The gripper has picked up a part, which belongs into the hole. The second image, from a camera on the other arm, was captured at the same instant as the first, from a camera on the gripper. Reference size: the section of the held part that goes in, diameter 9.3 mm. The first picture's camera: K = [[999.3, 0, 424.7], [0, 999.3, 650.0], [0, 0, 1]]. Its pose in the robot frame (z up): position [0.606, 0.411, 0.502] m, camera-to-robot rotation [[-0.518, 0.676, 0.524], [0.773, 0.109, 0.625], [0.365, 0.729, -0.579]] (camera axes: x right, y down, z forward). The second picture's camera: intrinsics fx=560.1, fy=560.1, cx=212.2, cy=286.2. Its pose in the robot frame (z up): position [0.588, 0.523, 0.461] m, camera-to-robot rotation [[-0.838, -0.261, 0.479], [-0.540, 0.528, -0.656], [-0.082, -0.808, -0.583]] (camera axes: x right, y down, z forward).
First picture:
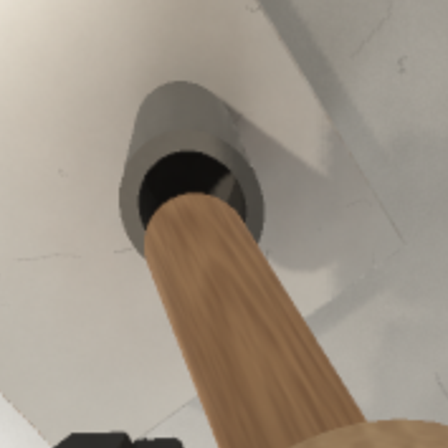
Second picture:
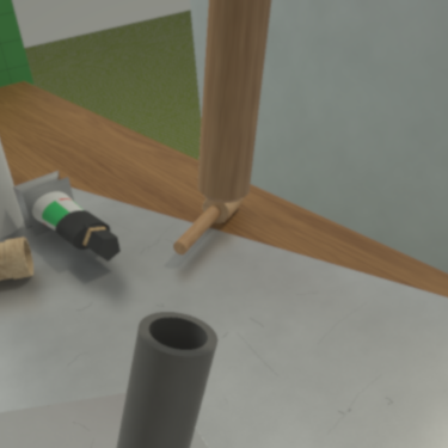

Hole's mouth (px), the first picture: (192, 208)
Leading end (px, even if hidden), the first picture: (195, 244)
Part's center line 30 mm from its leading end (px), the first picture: (272, 396)
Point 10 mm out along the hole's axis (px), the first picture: (194, 226)
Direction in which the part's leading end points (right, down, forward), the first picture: [-0.33, -0.63, 0.70]
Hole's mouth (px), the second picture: (178, 332)
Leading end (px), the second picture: (222, 194)
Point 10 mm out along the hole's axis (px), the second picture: (187, 290)
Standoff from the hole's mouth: 30 mm
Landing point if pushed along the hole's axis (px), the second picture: (190, 335)
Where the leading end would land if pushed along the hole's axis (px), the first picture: (190, 186)

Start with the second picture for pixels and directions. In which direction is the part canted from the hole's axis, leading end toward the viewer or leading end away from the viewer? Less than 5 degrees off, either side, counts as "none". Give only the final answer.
Away

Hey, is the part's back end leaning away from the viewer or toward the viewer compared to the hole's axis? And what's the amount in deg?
Toward, 8 degrees

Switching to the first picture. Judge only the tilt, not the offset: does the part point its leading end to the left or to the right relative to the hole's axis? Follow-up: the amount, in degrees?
Left, 8 degrees

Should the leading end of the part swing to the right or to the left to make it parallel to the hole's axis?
Right
